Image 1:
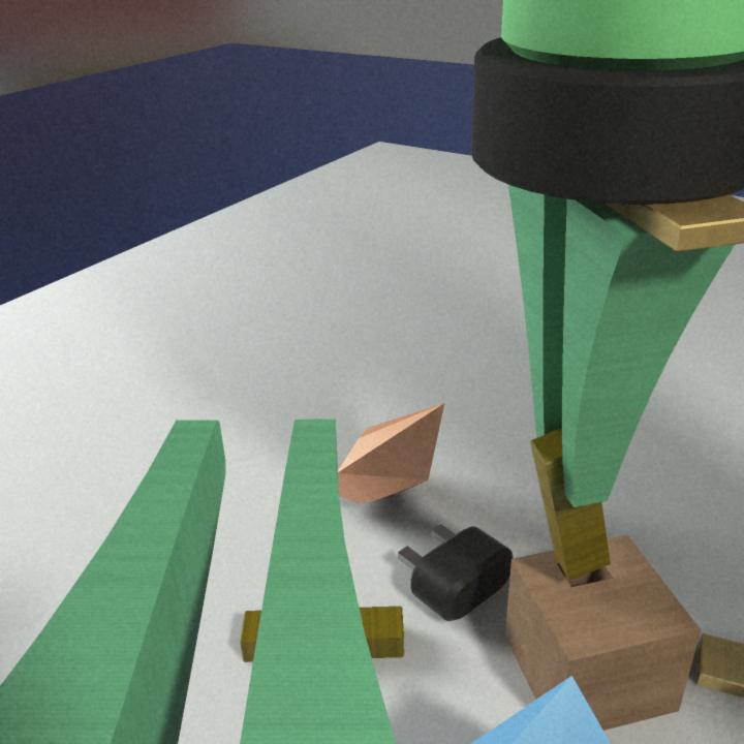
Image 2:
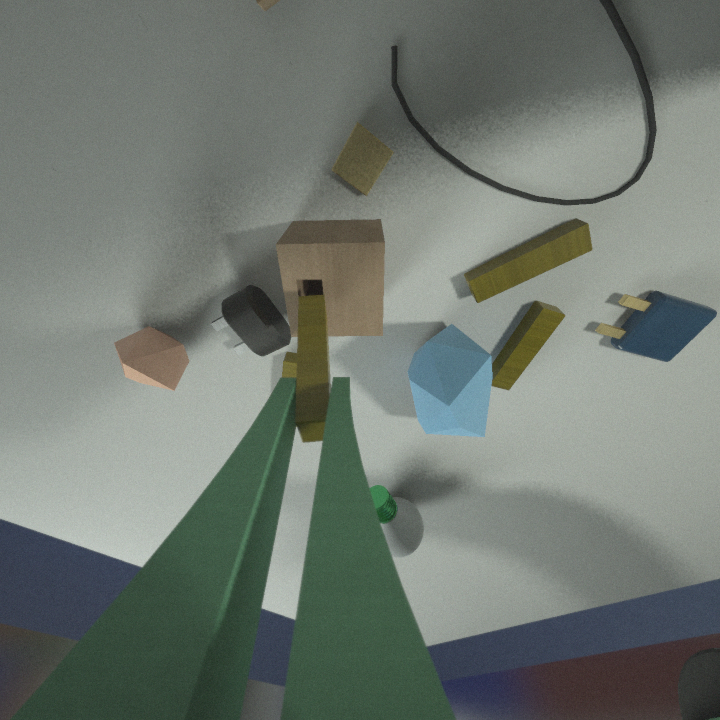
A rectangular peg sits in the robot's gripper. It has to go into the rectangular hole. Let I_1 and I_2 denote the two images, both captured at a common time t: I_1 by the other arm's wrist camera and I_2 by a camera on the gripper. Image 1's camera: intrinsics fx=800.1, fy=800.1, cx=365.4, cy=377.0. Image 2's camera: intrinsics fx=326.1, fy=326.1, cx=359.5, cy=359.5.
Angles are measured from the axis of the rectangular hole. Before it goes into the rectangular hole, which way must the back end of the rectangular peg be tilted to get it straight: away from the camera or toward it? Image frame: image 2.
The back end must be tilted 13.2° toward the camera.
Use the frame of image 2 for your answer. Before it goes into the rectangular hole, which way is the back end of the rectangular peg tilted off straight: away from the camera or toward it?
The back end is tilted 13.2° away from the camera.
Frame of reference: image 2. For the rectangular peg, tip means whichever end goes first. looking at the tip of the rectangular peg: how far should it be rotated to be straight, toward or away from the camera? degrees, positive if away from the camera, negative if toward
+13.2°
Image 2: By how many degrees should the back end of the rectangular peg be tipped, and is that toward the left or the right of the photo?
11.2°, toward the left.
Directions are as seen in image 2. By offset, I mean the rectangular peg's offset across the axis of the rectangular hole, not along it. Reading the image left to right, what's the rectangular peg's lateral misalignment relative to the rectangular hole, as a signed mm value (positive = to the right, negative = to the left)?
+3 mm
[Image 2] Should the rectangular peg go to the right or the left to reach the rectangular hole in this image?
The left
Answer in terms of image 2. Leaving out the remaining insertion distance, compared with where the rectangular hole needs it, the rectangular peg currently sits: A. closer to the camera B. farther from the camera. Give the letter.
B
